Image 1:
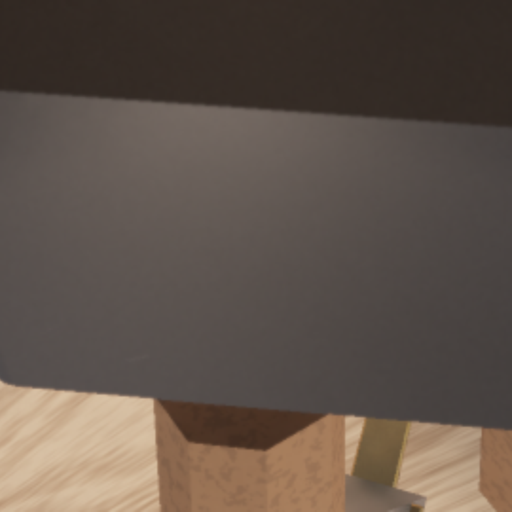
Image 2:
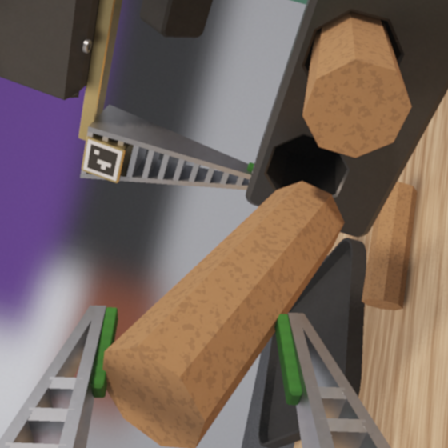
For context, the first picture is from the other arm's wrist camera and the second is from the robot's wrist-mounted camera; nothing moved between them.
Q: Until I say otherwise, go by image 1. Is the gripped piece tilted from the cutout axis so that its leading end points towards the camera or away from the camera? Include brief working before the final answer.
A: Leading end at (251, 373)
10 mm back along its center line: (253, 437)
If it were straight, that would be at (257, 414)
The difference has a component of 23.6 px towards the camera
At about 7.88 px/mm, that's 23.6 / 7.88 = 3.0 mm
Its rear end leans asin(3.0 / 10) = 17° that way, so its leading end points away from the camera
=> away
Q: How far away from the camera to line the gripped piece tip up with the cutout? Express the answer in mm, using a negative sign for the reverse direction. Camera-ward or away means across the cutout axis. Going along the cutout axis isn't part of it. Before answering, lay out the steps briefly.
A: Image 1: leading end at (251, 373), cutout at (228, 251)
Image 2: leading end at (304, 218), cutout at (305, 172)
Let g be the gap along the axis, d the offset away from image 1's camera, and s the offset to the right in image 1
s ≈ 0.3 mm
In image 1 it looks 14.5 mm out along the axis: 0.56 g - 0.83 d = 14.5
In image 2 it looks 13.6 mm out along the axis: 0.47 g + 0.5 d - 0.73 s = 13.6
Solving: g = 27.9 mm, d = 1.4 mm
=> -1.4
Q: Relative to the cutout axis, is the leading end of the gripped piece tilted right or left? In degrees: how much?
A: 6° right
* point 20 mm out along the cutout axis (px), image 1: (245, 350)
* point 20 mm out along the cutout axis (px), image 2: (302, 202)
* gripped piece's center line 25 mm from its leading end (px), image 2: (270, 258)
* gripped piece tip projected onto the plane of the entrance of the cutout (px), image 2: (309, 173)
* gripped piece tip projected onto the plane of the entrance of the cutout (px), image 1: (229, 240)
